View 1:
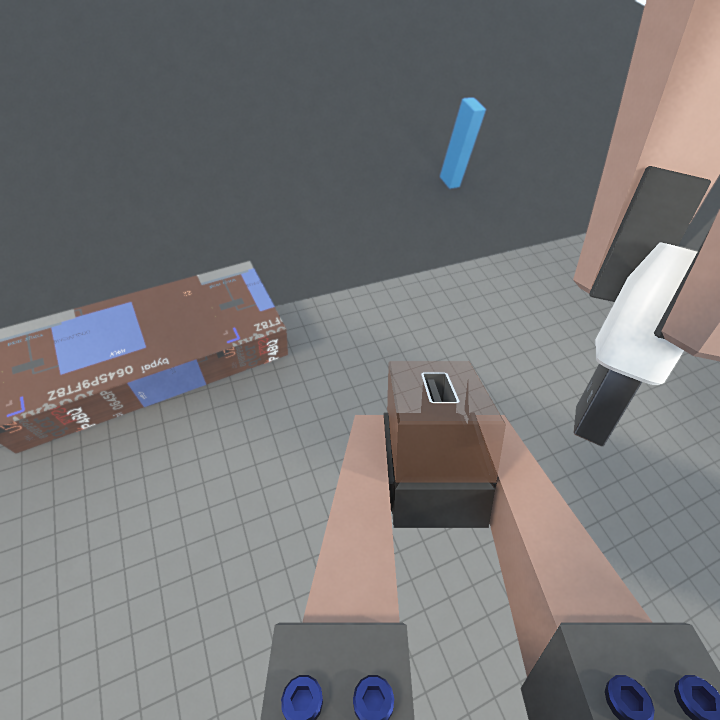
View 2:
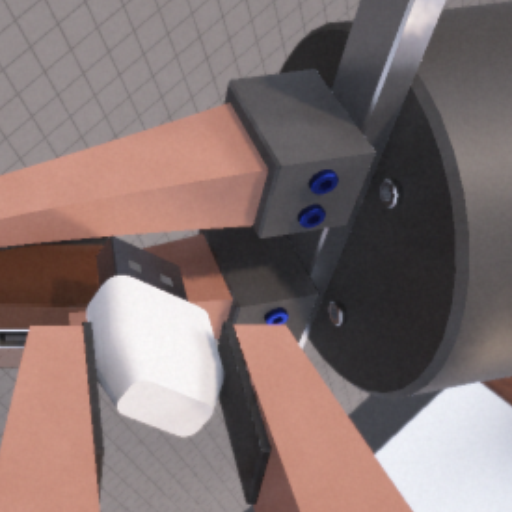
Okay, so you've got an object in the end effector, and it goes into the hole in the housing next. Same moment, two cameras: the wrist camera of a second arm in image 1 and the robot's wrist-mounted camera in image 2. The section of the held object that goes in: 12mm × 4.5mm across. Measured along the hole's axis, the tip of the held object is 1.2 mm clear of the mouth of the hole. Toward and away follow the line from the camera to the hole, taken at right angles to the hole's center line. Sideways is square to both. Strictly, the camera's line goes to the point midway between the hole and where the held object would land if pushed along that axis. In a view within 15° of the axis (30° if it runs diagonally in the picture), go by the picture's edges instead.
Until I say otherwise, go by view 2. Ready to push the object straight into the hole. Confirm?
No. Swing the object's back end 14° away from the viewer, pivoting on its tip. Roll it 29° anticlockwise, as seen from its back end. Move the object 16.9 mm to the left and 21.0 mm away from the viewer. Then push it straight in.

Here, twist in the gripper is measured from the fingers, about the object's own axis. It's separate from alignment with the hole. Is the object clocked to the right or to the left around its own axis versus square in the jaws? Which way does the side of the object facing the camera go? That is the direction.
right

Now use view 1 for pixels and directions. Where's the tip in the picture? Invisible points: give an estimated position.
[588, 425]

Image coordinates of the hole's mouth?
[439, 386]

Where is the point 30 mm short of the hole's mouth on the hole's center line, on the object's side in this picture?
[452, 231]

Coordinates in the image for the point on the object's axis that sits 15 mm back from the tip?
[634, 344]

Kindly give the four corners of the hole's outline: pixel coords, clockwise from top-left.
[423, 373], [445, 373], [457, 402], [432, 402]

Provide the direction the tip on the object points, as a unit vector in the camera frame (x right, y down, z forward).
[-0.24, 0.88, 0.41]

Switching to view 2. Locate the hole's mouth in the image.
[33, 338]

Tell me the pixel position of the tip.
[137, 260]

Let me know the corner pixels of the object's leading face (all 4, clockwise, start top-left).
[110, 233], [180, 265], [163, 286], [95, 256]

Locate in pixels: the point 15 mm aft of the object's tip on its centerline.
[150, 327]

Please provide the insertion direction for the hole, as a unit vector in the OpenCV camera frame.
[0.00, -0.73, 0.69]

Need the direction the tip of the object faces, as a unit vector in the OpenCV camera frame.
[-0.02, -0.54, 0.84]

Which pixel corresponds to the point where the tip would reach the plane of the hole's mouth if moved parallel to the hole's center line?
[137, 255]

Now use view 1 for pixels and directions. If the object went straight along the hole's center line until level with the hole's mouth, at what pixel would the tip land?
[586, 431]

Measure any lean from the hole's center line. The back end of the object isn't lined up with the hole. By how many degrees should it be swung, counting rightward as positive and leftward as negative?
-13°

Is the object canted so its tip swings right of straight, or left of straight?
Left
